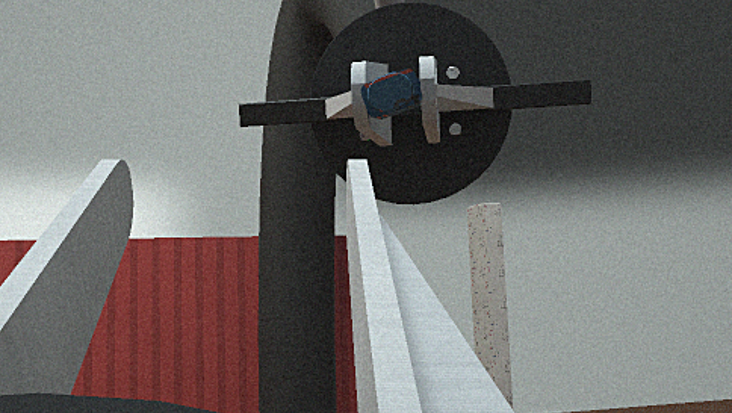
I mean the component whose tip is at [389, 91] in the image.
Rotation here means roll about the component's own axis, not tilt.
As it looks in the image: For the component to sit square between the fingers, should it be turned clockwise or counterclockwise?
clockwise
